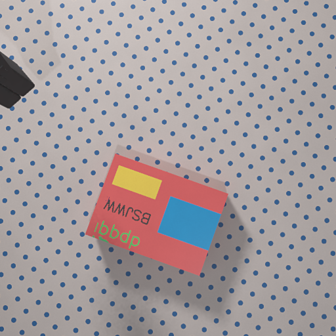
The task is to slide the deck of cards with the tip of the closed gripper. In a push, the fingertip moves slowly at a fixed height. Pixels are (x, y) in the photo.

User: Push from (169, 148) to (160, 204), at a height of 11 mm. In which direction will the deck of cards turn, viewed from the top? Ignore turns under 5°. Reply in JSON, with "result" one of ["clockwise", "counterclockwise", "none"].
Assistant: {"result": "none"}
